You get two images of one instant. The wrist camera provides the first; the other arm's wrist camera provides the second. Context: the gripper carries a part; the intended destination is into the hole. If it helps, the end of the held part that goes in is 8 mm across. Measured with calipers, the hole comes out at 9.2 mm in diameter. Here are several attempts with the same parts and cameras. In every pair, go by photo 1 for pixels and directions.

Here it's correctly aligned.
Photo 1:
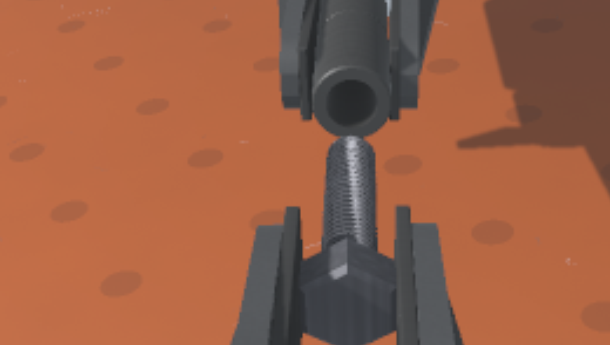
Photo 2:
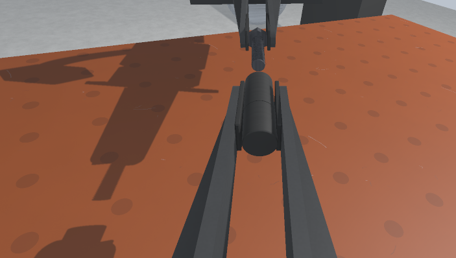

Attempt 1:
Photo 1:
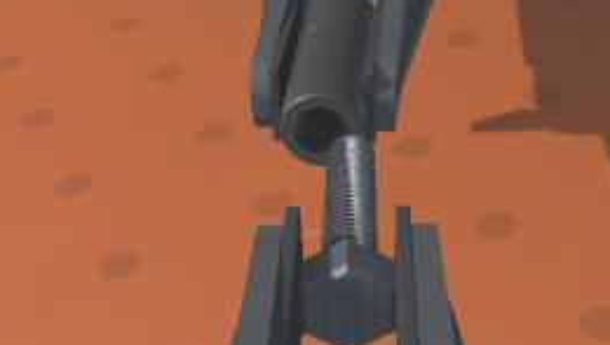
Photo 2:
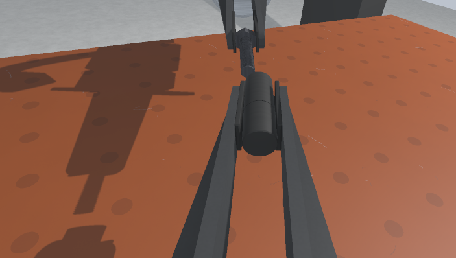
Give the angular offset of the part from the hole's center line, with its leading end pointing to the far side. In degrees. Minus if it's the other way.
4.3
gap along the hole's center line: 9.3 mm

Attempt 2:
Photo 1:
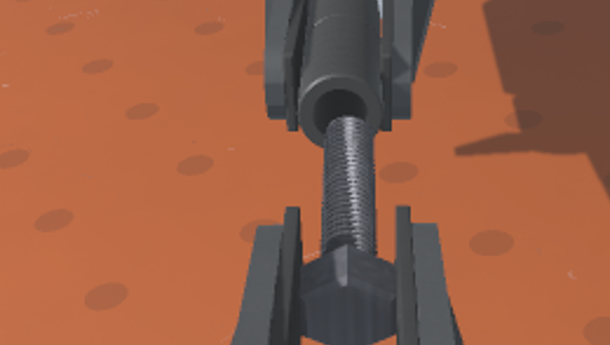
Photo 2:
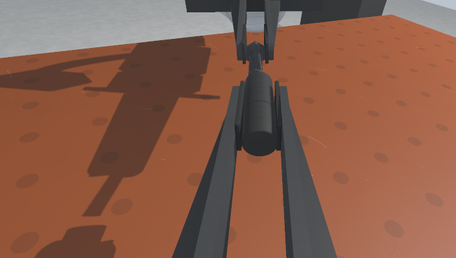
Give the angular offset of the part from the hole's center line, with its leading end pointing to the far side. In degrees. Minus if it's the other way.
-6.9
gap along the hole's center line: 7.3 mm

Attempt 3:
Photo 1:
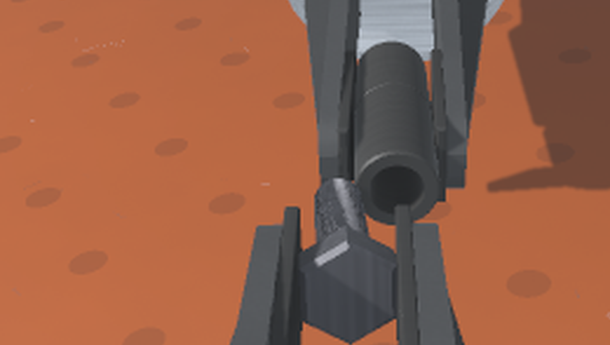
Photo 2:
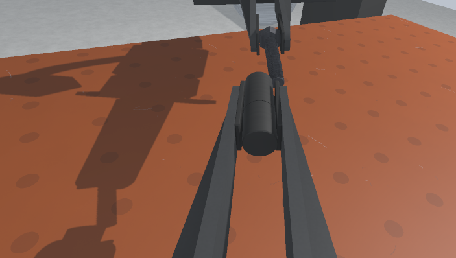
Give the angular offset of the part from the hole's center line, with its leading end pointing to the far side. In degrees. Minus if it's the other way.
14.2
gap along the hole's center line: 1.1 mm

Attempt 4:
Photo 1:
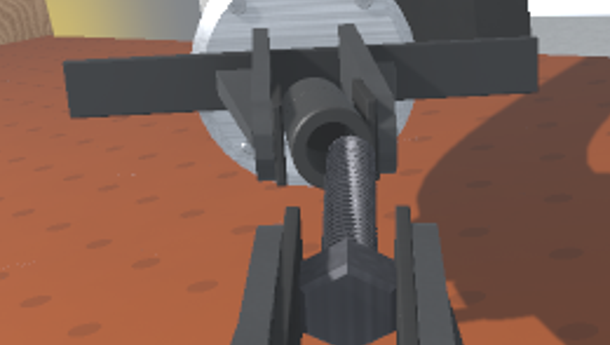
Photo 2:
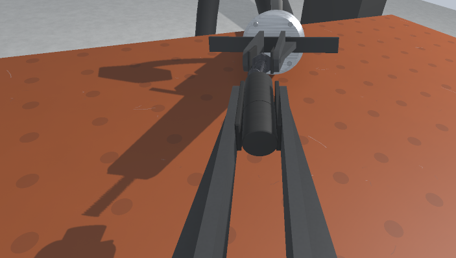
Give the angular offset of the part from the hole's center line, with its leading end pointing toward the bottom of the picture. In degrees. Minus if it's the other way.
-18.3
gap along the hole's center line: 7.4 mm
